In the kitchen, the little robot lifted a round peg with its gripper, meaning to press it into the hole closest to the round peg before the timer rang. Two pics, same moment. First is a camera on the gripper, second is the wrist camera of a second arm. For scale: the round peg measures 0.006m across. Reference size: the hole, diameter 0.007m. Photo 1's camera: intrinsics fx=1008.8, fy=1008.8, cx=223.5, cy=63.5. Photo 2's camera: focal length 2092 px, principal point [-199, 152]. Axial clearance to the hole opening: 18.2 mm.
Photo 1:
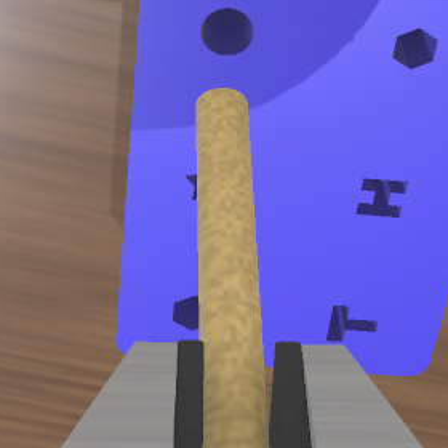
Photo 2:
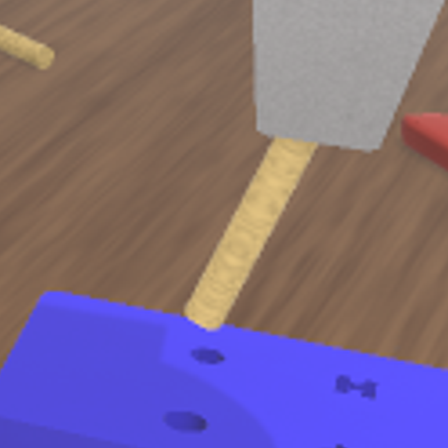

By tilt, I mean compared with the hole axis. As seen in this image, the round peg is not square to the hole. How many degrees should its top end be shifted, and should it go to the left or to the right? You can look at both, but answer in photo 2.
17 degrees, to the left
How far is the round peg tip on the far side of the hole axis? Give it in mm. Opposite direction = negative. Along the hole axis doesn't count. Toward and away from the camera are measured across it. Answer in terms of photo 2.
-1
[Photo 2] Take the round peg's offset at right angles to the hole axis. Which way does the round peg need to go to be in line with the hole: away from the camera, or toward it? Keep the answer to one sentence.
It needs to go away from the camera.
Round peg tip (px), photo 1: [221, 105]
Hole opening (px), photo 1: [227, 32]
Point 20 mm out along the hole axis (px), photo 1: [229, 113]
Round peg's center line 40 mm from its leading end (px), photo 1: [235, 447]
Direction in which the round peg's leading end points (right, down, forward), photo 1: [-0.03, -0.73, 0.69]
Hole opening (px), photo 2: [185, 421]
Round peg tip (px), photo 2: [202, 318]
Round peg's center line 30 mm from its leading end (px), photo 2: [290, 152]
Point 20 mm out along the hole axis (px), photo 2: [203, 306]
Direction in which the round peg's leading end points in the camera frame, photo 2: [-0.37, 0.85, 0.38]
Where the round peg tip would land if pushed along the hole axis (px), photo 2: [185, 424]
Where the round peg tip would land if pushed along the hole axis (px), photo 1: [220, 32]
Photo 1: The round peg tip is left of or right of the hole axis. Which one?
Left
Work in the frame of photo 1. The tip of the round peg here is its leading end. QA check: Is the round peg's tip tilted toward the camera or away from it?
The tip is tilted 17° toward the camera.
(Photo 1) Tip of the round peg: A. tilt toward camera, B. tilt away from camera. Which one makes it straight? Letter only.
B
